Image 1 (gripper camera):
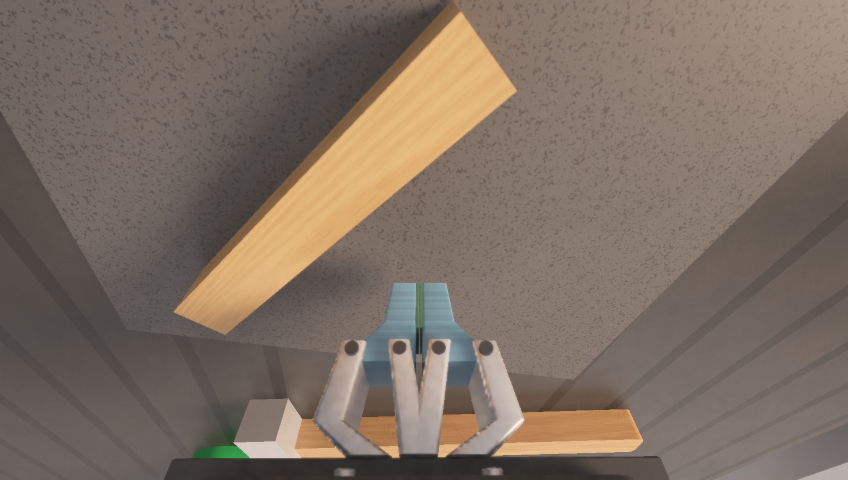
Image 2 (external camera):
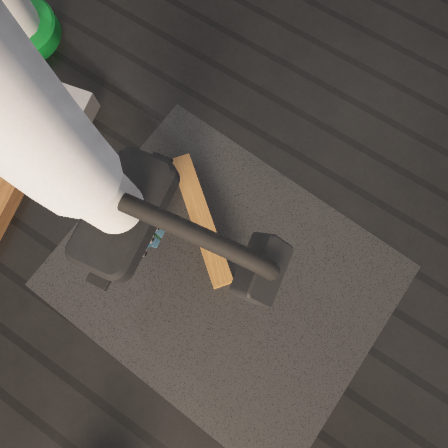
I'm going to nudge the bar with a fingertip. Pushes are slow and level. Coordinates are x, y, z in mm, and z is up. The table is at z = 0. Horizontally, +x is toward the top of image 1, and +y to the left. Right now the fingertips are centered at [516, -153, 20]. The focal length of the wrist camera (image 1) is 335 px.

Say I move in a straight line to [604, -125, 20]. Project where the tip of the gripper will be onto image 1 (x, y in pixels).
[293, 52]

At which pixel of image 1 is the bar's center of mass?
[312, 206]

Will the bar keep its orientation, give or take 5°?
No.

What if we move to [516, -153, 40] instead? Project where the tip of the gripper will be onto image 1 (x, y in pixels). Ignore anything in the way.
[419, 341]

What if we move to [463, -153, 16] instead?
[420, 360]
